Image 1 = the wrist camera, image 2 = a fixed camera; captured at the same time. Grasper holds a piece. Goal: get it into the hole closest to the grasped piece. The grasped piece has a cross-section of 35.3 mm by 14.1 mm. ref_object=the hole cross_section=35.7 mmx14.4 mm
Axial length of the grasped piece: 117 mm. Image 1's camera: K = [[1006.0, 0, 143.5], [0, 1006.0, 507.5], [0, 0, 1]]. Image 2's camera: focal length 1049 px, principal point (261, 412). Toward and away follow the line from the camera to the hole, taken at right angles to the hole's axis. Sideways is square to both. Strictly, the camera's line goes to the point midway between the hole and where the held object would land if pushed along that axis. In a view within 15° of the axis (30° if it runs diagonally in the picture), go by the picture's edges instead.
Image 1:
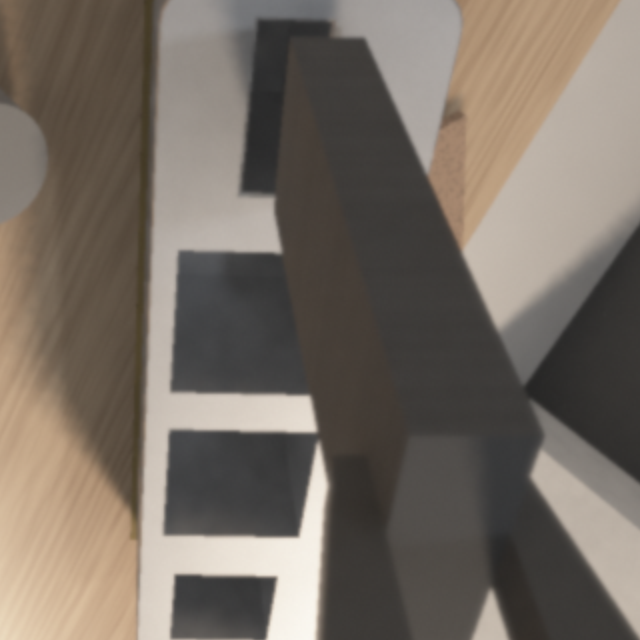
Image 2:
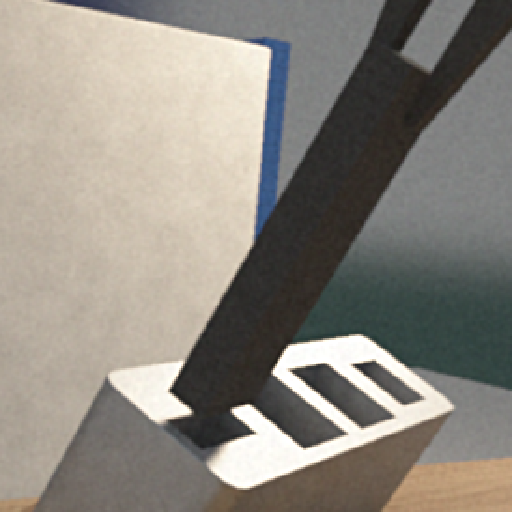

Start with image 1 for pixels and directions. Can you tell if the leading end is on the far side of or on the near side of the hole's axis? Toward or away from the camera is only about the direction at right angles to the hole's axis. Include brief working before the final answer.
Image 1: leading end at (316, 129), hole at (283, 113)
Image 2: leading end at (211, 398), hole at (214, 426)
Let g be the gap along the axis, d the offset away from image 1's camera, and s the offset to the right in image 1
s ≈ 5.4 mm
In image 1 it looks 4.7 mm out along the axis: 0.4 g + 0.92 d - 0.03 s = 4.7
In image 2 it looks 7.4 mm out along the axis: 0.92 g + 0.4 d - 0.01 s = 7.4
Solving: g = 7.2 mm, d = 2.2 mm
Answer: Far side
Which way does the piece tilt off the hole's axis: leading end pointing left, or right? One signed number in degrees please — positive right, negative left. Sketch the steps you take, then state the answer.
Leading end at (316, 129)
50 mm back along its center line: (354, 256)
If it were straight, that would be at (354, 256)
The difference has a component of 0.0 px right
At about 6.32 px/mm, that's 0.0 / 6.32 = 0.0 mm
Its rear end leans asin(0.0 / 50) = 0° that way
Answer: 0
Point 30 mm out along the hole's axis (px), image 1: (300, 180)
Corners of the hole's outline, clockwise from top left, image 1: (258, 20), (332, 22), (306, 196), (240, 194)
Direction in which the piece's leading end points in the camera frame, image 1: [0.00, -0.69, 0.72]
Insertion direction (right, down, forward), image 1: [0.00, -0.69, 0.72]
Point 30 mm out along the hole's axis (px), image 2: (260, 350)
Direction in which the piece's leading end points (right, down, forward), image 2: [-0.49, 0.79, 0.37]
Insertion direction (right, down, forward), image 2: [-0.49, 0.79, 0.37]
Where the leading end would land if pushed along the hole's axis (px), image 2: (201, 415)
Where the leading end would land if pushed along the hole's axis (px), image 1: (312, 114)
